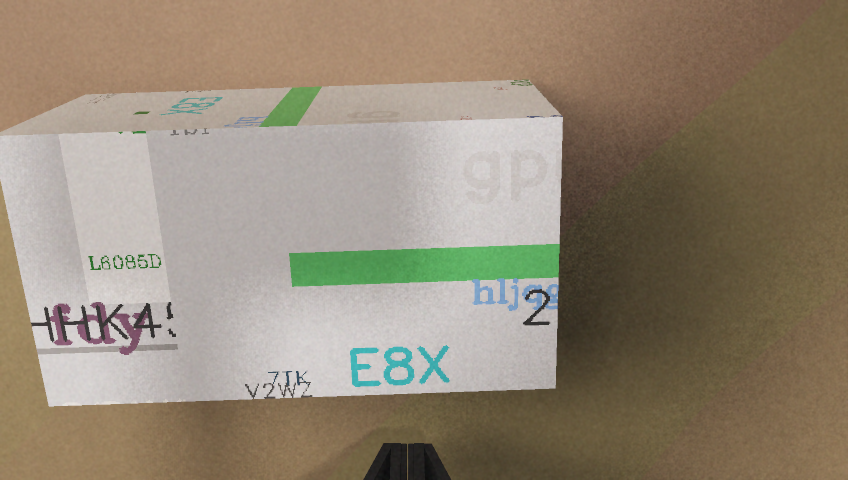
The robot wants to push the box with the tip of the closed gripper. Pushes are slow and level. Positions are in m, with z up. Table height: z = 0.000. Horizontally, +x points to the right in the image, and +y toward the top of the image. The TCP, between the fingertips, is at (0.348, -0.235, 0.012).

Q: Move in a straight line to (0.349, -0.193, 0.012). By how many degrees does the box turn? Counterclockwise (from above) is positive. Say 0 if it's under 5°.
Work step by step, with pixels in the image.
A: The push goes from (407, 459) to (416, 252).
In the image, it goes mostly up.
The center of mass is at (305, 231). Projected to the push's height, it's at (308, 222).
The push's line passes right of the center of mass.
Pushing up, right of the center of mass, turns it counterclockwise.
Answer: 17
